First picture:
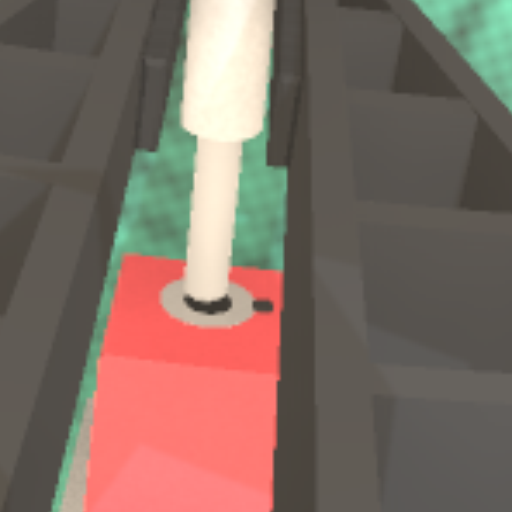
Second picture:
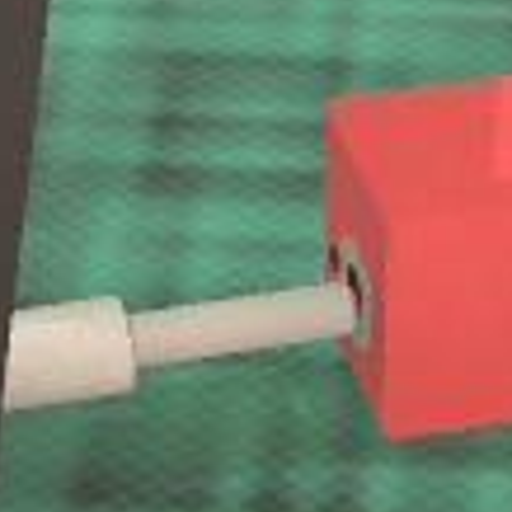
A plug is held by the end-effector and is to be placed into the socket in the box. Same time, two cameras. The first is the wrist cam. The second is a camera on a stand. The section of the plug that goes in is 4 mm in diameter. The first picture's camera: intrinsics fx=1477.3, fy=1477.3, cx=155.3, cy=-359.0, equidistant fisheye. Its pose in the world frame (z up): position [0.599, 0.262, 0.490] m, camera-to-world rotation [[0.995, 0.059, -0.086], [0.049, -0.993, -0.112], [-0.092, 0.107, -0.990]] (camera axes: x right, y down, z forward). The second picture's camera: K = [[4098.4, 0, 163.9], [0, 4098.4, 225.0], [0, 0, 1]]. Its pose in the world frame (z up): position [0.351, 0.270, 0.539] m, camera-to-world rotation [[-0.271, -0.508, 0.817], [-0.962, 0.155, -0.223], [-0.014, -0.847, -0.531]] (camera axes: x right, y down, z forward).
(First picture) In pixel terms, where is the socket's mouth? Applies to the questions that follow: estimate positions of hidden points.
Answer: (208, 301)

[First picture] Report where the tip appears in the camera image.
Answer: (205, 294)

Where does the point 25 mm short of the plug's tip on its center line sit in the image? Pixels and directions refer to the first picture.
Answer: (228, 51)

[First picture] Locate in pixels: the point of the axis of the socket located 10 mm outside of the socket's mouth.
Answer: (220, 209)

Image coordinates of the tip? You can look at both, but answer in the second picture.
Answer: (353, 306)

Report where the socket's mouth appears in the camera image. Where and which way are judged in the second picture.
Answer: (354, 293)

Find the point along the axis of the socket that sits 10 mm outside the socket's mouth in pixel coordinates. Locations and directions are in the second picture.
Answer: (225, 311)

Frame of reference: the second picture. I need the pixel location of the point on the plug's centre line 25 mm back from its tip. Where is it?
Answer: (30, 357)

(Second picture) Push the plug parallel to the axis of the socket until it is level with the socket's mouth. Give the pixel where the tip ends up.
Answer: (356, 306)

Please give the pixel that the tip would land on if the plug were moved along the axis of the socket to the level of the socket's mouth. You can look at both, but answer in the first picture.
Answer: (204, 296)

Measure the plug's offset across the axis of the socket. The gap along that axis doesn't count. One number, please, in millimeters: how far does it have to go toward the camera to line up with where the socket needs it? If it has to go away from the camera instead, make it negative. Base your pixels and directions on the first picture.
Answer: +1.0 mm

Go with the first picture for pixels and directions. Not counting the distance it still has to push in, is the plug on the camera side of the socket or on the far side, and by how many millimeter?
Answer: On the far side, 1.0 mm.

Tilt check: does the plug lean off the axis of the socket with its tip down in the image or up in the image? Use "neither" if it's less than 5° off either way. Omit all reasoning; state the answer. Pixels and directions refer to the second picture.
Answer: neither
